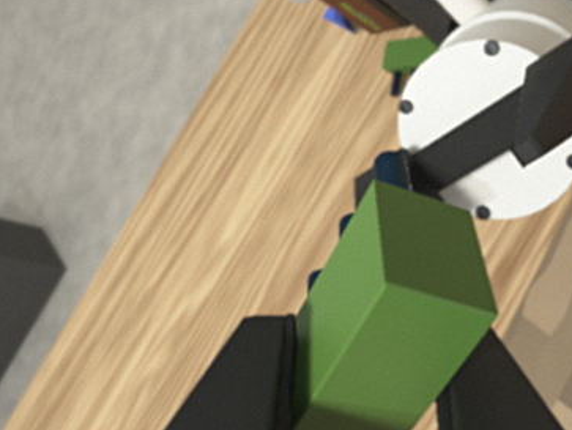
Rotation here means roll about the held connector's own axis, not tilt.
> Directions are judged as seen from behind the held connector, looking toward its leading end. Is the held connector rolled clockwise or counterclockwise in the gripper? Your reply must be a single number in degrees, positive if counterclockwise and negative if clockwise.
-25
